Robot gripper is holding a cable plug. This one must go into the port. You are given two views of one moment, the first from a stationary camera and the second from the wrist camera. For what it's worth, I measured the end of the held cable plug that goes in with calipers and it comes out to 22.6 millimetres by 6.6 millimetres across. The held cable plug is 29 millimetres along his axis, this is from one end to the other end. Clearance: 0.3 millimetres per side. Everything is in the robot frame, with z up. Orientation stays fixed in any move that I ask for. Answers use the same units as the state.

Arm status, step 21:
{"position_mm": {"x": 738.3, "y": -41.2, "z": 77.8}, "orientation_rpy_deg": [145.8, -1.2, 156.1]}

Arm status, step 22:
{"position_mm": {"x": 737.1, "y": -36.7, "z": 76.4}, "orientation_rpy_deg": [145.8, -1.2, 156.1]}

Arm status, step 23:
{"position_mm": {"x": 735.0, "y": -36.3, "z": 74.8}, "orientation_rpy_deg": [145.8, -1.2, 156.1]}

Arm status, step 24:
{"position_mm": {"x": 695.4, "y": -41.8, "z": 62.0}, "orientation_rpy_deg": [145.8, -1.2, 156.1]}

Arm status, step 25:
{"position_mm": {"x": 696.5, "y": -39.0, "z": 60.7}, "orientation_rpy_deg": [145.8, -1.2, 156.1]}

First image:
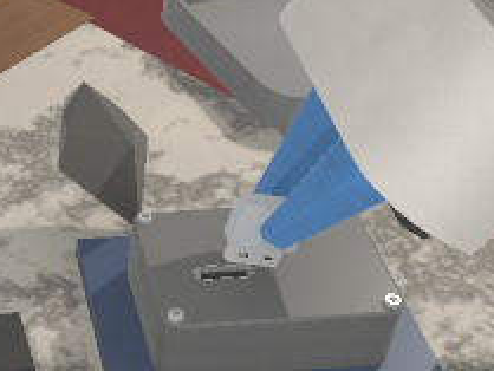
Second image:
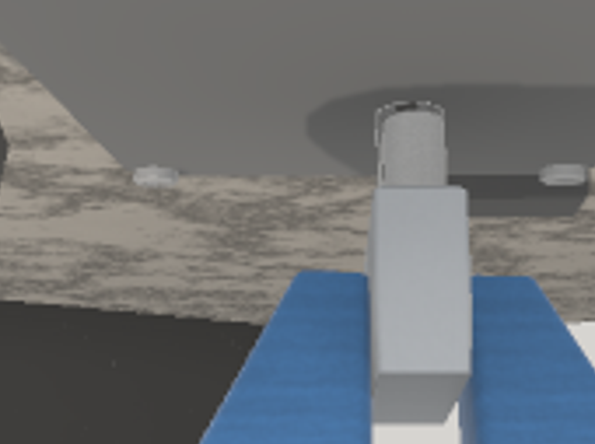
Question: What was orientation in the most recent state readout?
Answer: [145.8, -1.2, 156.1]
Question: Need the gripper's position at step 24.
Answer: {"x": 695.4, "y": -41.8, "z": 62.0}
